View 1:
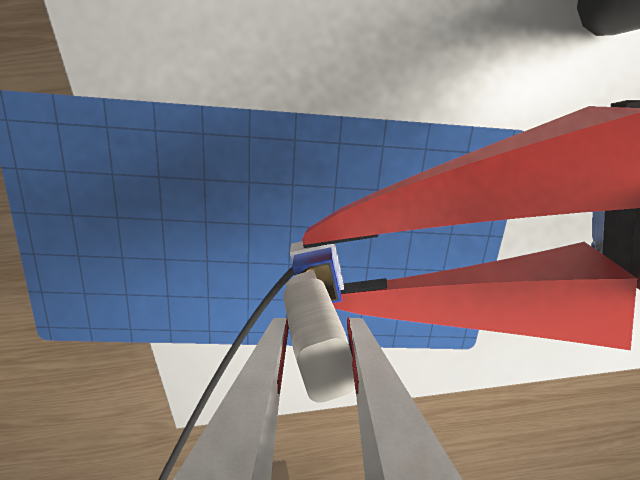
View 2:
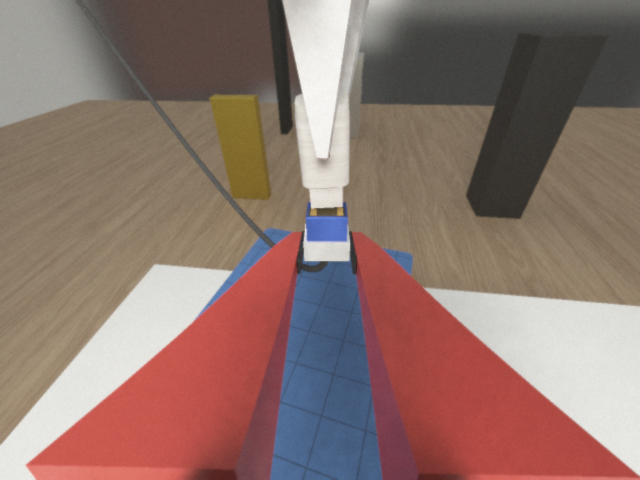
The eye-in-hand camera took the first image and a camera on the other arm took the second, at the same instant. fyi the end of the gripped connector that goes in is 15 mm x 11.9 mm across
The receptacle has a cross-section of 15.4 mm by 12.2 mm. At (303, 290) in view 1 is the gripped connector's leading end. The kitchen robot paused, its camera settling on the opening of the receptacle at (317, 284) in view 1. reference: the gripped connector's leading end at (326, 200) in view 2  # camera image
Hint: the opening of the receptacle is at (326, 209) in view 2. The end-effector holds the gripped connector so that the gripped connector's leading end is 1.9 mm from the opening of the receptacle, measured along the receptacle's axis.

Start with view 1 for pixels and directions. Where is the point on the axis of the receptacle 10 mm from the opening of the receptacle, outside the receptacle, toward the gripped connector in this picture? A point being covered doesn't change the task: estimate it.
(317, 297)

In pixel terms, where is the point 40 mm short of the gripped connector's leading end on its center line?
(322, 353)

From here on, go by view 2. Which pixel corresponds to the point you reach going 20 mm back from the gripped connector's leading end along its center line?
(324, 164)

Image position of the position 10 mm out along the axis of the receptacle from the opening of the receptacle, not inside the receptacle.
(326, 190)

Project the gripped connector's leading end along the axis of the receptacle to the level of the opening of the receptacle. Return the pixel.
(326, 204)

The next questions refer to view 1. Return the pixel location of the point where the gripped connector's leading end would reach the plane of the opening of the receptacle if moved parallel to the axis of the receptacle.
(303, 287)

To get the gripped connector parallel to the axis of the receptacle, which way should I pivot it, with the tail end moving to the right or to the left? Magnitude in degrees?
Left, 10 degrees

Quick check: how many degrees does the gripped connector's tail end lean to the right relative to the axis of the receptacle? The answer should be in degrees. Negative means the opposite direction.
+10

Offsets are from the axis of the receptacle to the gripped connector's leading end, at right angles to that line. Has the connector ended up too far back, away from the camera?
Yes

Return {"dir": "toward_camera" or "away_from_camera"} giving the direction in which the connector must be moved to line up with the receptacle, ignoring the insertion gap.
{"dir": "toward_camera"}

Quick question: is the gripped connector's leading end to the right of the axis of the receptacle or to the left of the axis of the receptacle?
Left
